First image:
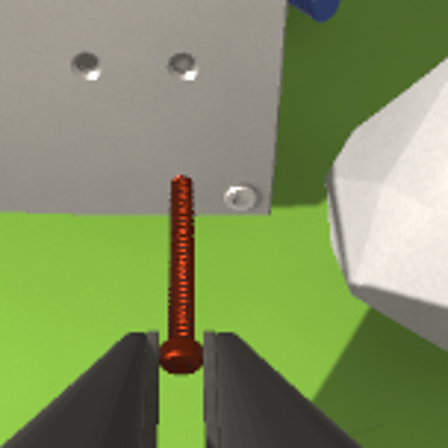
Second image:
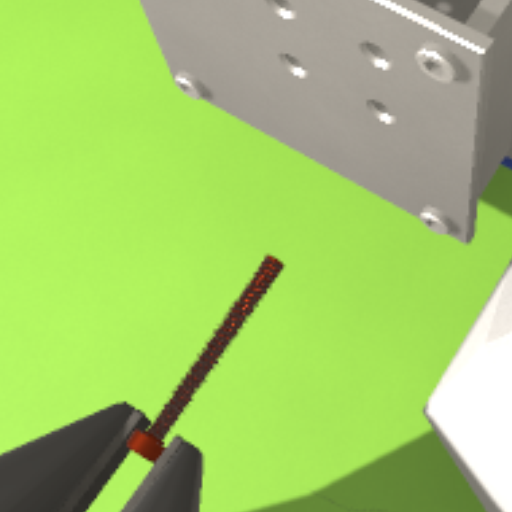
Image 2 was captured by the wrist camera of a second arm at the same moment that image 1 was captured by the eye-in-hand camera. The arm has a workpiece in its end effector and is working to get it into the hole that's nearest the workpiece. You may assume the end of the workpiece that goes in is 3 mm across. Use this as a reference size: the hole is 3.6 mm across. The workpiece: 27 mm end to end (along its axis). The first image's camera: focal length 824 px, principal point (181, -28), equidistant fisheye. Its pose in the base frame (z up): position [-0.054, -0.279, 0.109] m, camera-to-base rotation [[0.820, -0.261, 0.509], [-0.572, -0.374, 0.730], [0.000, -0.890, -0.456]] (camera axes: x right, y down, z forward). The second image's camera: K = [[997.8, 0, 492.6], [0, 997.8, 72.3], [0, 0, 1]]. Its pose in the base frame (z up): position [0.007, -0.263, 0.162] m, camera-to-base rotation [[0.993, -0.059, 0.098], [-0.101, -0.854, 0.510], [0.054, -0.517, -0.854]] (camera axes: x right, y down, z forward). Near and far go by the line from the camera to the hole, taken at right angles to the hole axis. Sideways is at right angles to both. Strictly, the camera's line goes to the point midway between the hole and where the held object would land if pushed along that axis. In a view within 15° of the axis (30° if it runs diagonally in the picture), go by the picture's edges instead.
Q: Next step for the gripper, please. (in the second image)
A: Swing the workpiece's rear end 4° towards the camera, pivoting on its tip. Move the workpiece 1 mm towards the camera. Then push it straight in.
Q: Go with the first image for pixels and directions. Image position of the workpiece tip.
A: (181, 182)
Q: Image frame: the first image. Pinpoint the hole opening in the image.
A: (183, 66)
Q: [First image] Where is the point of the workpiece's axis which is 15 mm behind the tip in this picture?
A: (181, 276)
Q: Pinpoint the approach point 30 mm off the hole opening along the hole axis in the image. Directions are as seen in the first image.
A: (183, 204)
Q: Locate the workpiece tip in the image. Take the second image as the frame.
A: (276, 260)
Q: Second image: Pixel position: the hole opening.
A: (381, 111)
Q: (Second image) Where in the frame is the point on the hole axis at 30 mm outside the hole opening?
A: (250, 293)
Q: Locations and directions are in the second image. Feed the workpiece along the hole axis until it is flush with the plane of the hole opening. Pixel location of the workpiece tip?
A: (380, 115)
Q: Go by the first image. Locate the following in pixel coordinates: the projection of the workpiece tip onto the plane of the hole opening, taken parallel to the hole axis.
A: (182, 73)
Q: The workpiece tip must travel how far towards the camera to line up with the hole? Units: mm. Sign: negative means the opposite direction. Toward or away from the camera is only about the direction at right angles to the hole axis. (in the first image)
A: 1
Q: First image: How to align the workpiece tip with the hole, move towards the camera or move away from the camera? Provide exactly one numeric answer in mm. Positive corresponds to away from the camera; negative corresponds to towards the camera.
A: -1
